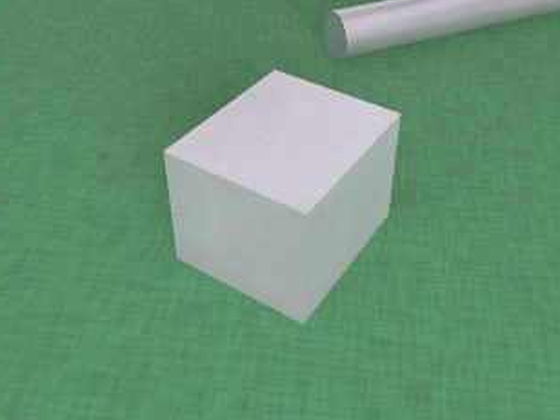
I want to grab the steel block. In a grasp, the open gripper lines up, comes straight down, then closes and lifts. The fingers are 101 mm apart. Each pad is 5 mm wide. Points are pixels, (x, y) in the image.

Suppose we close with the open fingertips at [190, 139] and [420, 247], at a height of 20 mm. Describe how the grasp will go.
It's held firmly, and lifts cleanly.
